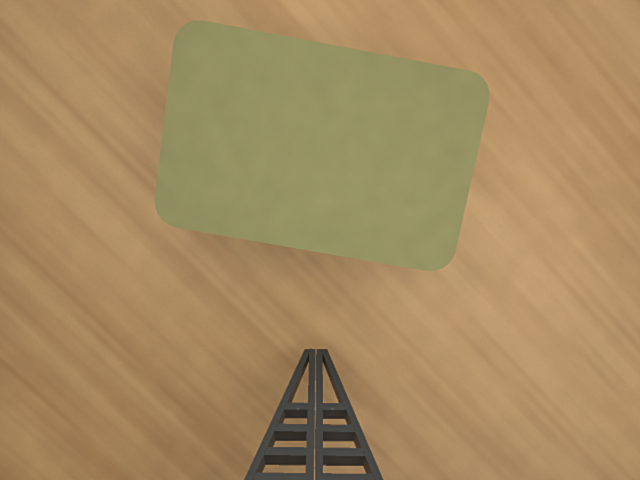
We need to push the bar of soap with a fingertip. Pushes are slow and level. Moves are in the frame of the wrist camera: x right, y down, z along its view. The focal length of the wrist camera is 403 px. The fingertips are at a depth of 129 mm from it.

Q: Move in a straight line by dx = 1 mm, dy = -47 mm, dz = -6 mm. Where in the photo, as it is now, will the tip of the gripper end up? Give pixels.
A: (318, 204)

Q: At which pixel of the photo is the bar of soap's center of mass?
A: (319, 154)

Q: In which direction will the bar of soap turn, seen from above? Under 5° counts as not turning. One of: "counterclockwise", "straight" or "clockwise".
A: straight
